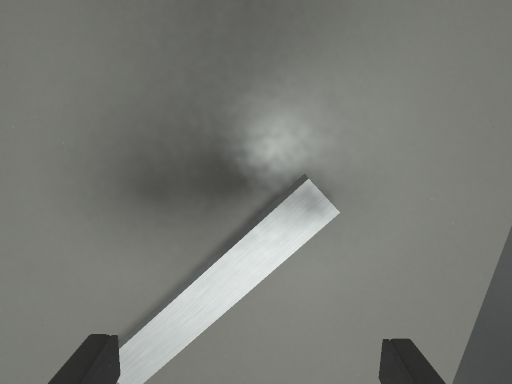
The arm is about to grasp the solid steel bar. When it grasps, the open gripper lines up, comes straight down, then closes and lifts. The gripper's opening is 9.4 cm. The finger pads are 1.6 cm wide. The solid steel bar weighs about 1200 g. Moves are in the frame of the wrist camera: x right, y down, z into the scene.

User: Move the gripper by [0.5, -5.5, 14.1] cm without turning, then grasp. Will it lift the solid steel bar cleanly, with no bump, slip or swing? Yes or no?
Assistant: No
